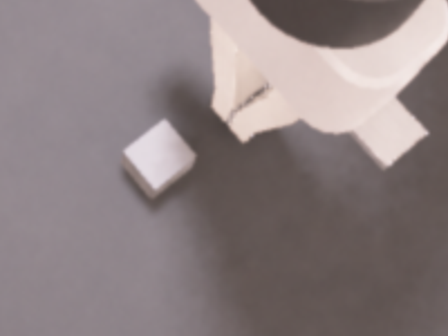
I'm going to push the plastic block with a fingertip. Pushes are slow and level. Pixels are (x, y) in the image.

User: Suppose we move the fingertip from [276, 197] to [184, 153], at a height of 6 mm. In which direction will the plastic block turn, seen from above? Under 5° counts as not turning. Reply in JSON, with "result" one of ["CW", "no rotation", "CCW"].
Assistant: {"result": "CCW"}
